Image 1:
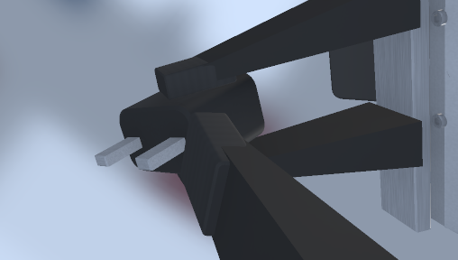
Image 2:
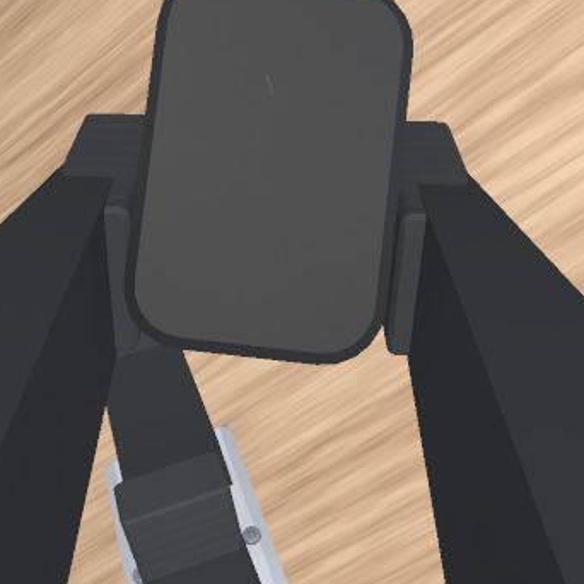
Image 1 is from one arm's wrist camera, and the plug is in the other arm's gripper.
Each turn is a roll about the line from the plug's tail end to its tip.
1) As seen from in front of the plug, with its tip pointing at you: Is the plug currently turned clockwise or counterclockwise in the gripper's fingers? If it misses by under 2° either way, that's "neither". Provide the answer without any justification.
counterclockwise
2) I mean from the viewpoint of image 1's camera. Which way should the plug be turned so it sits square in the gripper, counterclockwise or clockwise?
clockwise
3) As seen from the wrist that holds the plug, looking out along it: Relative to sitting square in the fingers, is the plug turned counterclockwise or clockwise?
clockwise
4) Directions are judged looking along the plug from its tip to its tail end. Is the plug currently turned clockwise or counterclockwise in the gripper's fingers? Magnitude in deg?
counterclockwise, 5.4°
